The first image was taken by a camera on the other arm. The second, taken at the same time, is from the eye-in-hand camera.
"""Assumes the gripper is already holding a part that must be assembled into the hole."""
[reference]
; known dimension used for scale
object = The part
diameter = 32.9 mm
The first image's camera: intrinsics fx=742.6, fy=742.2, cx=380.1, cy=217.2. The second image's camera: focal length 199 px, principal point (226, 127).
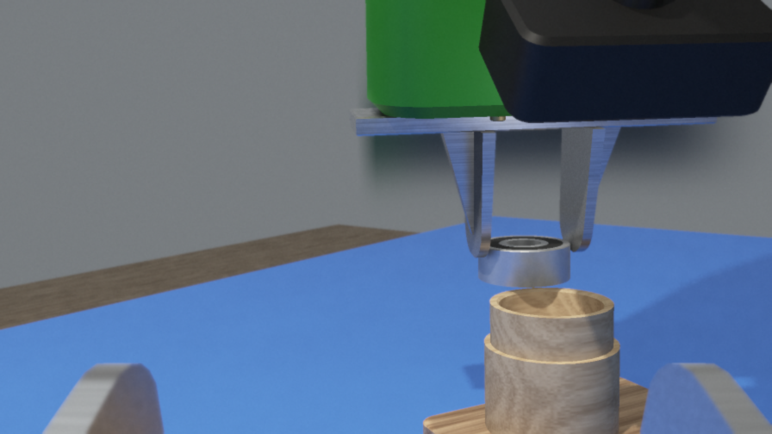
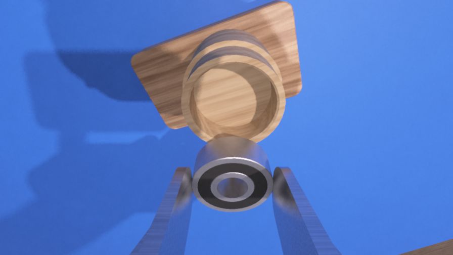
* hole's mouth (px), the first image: (550, 301)
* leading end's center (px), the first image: (523, 276)
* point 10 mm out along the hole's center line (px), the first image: (550, 271)
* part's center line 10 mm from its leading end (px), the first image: (523, 250)
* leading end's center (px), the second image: (231, 165)
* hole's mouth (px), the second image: (233, 108)
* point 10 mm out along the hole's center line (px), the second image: (234, 122)
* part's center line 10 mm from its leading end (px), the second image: (232, 183)
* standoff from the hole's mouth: 2.1 mm
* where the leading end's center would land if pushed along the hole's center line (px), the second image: (231, 162)
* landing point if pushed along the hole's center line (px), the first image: (523, 282)

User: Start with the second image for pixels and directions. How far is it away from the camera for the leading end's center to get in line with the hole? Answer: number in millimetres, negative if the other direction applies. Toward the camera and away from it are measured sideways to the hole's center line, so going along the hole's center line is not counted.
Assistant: -28.2

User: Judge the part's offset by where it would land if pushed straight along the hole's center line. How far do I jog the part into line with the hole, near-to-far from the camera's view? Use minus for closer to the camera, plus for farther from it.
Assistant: -28.2 mm

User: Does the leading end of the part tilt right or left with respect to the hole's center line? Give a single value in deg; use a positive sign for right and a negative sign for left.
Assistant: 0

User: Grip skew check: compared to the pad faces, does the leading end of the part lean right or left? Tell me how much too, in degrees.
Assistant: 0°

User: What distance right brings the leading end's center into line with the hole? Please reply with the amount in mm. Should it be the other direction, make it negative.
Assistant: +1.6

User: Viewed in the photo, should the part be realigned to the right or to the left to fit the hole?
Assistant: Right

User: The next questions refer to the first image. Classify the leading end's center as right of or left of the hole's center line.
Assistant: left

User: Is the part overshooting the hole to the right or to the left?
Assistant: left
